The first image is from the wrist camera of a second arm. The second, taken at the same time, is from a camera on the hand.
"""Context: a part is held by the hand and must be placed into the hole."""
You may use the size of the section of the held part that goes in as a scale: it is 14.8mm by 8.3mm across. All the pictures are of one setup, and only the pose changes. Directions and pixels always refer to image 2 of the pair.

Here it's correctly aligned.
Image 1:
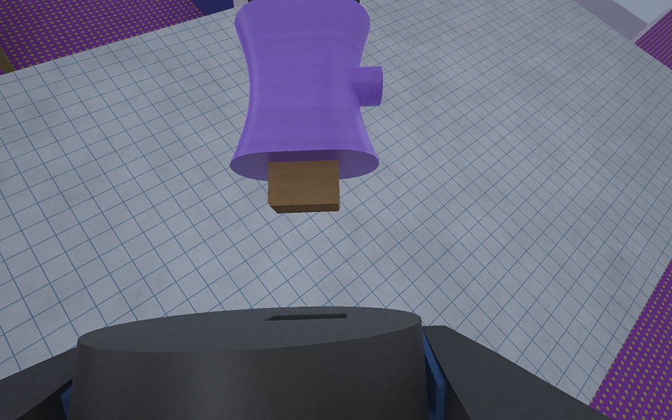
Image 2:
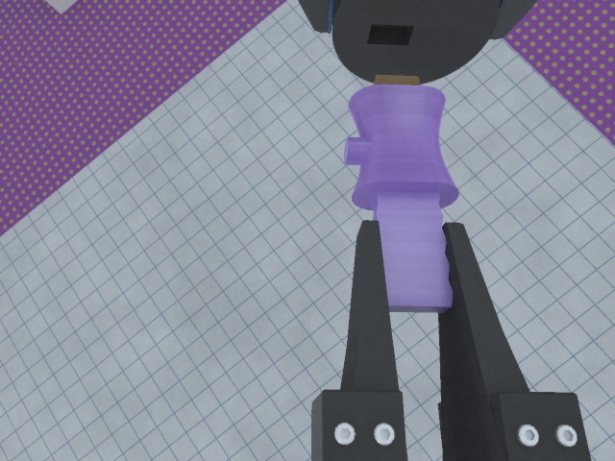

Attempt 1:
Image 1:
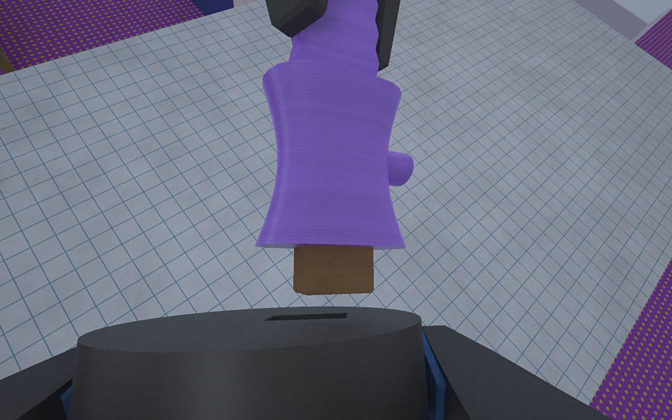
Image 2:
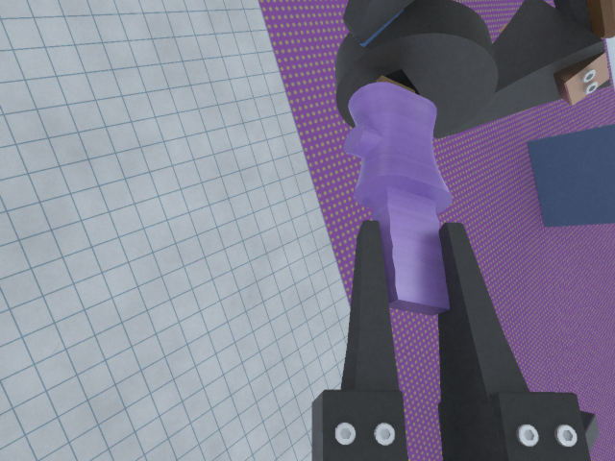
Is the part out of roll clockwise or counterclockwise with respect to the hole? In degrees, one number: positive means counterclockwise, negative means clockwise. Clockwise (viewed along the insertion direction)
+25

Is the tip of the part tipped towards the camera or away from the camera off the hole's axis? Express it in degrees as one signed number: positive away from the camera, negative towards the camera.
+3

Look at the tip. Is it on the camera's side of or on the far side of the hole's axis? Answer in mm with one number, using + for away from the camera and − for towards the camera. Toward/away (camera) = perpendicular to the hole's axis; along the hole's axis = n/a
-4.5

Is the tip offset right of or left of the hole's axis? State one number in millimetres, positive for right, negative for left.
-3.0
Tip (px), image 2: (390, 89)
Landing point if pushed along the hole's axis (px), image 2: (389, 79)
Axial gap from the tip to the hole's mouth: 4.5 mm

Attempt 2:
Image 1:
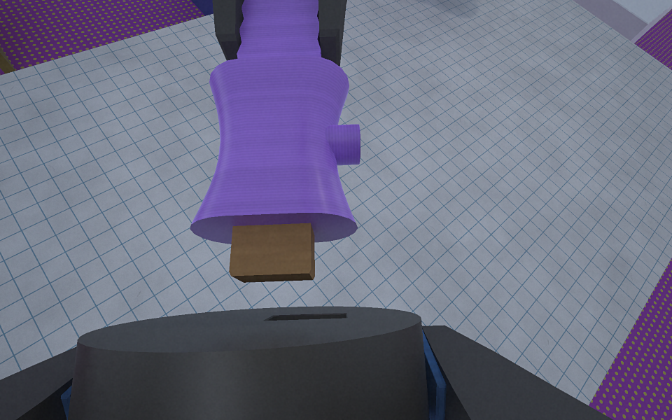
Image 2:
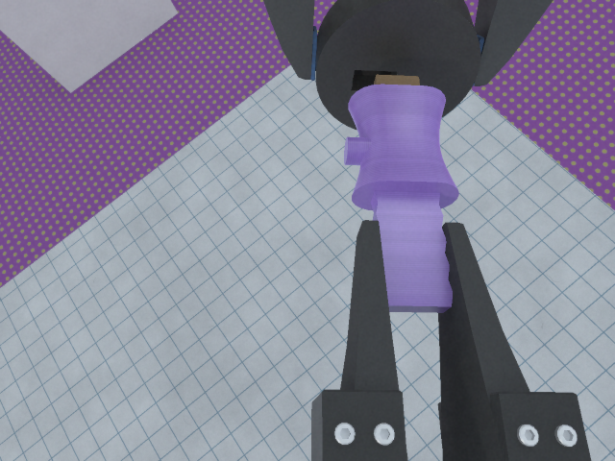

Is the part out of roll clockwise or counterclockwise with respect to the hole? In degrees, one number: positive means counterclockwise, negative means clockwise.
0

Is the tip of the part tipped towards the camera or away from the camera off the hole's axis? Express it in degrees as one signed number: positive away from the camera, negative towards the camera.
-9

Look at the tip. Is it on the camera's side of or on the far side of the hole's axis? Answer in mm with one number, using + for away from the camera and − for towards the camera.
-4.0

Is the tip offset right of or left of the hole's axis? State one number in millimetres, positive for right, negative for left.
+7.0
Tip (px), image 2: (394, 83)
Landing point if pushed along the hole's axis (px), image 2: (392, 69)
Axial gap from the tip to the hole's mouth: 7.8 mm

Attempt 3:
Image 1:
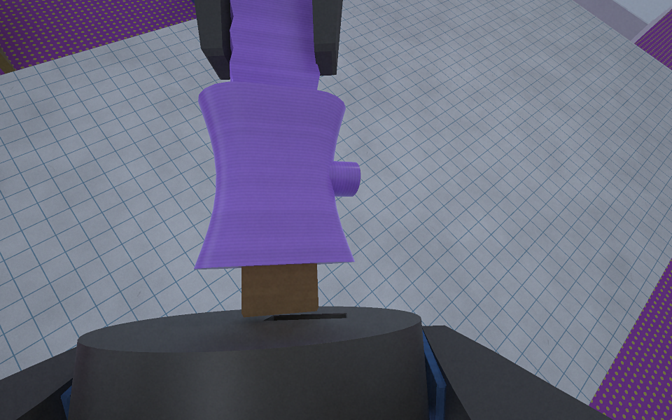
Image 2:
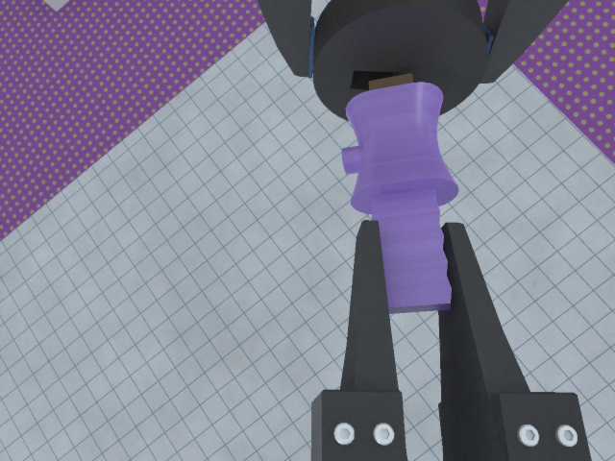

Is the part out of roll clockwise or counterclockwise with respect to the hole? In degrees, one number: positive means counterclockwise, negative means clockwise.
+17

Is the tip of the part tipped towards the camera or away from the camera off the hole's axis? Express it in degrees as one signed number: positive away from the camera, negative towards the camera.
+1

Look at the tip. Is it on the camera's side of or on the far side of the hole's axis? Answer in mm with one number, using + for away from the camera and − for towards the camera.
+1.7

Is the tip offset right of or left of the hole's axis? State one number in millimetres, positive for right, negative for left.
+5.6
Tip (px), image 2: (391, 85)
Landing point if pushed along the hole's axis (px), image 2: (390, 82)
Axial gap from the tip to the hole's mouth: 1.1 mm

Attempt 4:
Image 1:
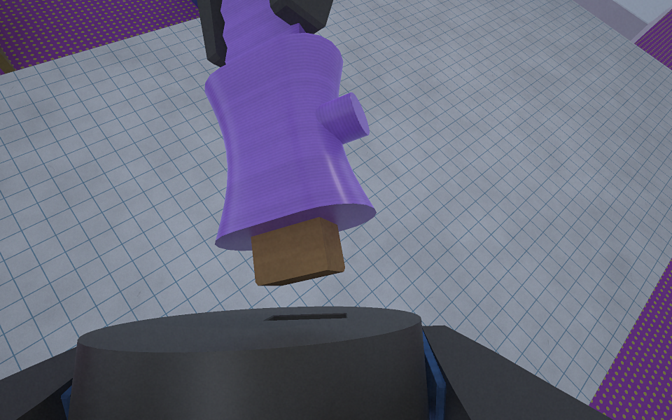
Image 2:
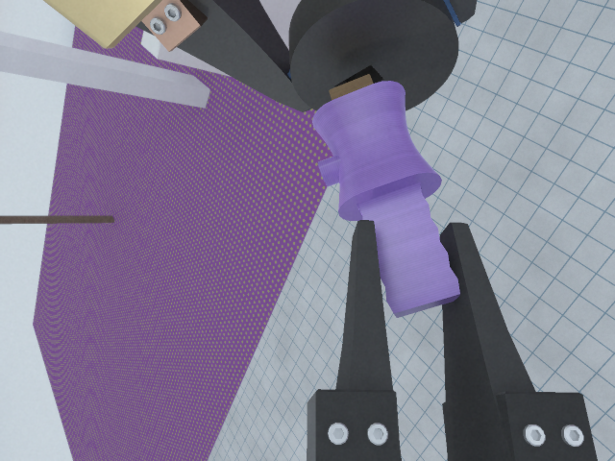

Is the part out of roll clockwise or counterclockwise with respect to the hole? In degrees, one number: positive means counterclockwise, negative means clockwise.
-21

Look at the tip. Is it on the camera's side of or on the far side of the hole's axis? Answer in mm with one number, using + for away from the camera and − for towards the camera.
-6.1

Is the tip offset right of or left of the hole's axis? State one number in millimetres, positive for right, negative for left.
-3.0
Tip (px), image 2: (351, 89)
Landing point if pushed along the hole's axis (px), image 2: (349, 72)
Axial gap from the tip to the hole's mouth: 7.5 mm
